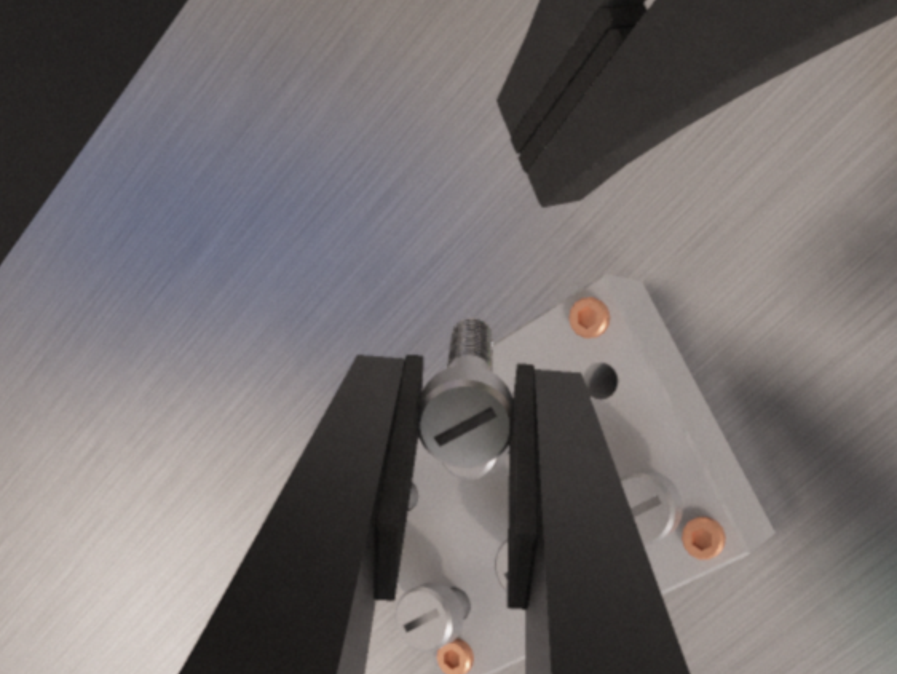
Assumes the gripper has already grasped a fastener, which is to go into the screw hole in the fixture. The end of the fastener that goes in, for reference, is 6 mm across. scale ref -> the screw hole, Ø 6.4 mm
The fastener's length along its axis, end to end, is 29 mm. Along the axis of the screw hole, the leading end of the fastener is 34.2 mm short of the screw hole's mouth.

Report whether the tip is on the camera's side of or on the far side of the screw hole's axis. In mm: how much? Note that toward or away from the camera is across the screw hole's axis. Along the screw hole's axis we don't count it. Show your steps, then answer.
Tip at (472, 336), screw hole at (600, 380)
Gap along the axis ≈ 34.2 mm
Pushed straight in, it lands at (565, 339)
Its miss has a component of 33.7 px away from the camera
Scale that way ≈ 5.44 px/mm
Offset = 33.7 / 5.44 = 6.2 mm
So: 6.2 mm to the far side
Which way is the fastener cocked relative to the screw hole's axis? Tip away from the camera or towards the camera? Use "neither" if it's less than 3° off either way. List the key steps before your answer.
Tip at (472, 336)
20 mm back along its center line: (467, 395)
If it were straight, that would be at (395, 334)
The difference has a component of 56.6 px towards the camera
At about 7.07 px/mm, that's 56.6 / 7.07 = 8.0 mm
Its rear end leans asin(8.0 / 20) = 24° that way, so its tip points away from the camera
So: away
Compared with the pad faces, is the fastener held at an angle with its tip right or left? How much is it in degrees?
0°
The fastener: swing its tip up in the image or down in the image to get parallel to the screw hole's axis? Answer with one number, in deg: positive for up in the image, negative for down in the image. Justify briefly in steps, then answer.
Tip at (472, 336)
20 mm back along its center line: (467, 395)
If it were straight, that would be at (395, 334)
The difference has a component of 62.8 px down in the image
At about 8.16 px/mm, that's 62.8 / 8.16 = 7.7 mm
Its rear end leans asin(7.7 / 20) = 23° that way, so its tip points up in the image
So: -23
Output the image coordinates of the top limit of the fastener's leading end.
(471, 316)
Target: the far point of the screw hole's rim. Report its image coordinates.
(582, 381)
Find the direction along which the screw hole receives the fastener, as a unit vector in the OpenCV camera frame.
[0.42, -0.05, 0.91]
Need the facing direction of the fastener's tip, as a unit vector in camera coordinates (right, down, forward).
[-0.03, -0.42, 0.91]
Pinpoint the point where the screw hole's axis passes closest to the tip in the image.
(513, 387)
